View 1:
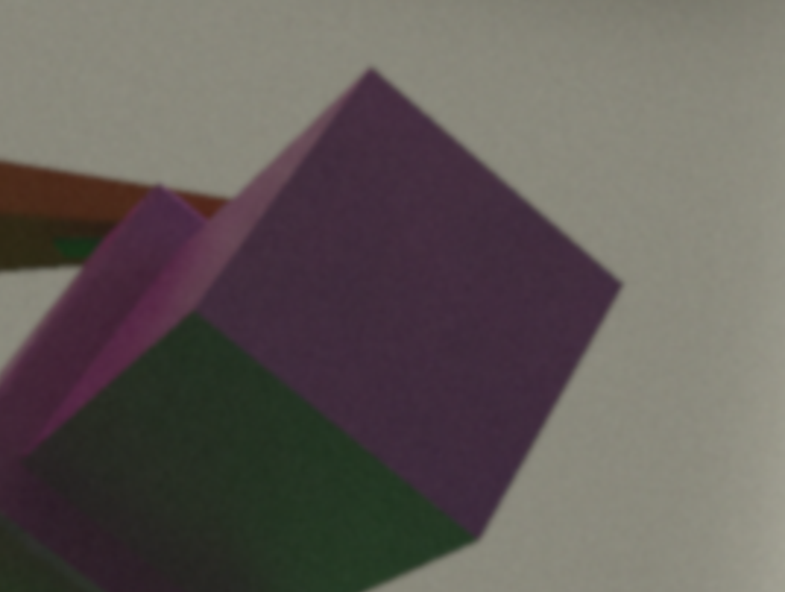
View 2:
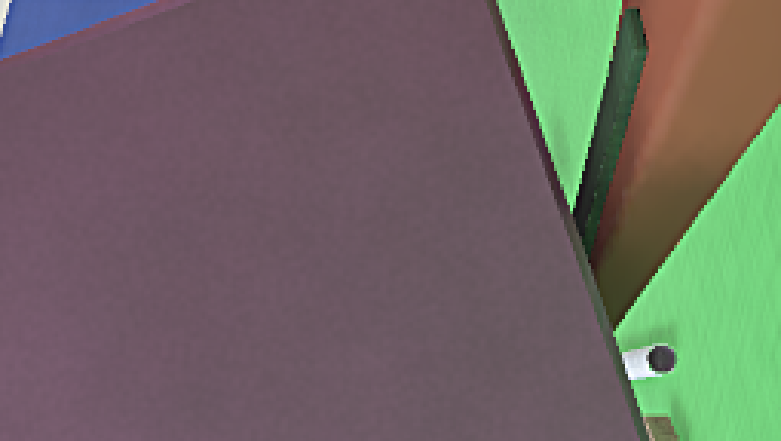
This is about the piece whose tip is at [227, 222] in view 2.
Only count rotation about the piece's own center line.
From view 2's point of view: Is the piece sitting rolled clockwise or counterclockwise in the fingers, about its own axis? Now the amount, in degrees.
Counterclockwise, 18°
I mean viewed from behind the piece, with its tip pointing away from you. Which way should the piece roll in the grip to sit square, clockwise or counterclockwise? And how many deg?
Clockwise, 18°
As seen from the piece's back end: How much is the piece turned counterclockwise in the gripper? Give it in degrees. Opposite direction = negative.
18
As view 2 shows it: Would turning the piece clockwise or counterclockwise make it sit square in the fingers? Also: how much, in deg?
Clockwise, 18°
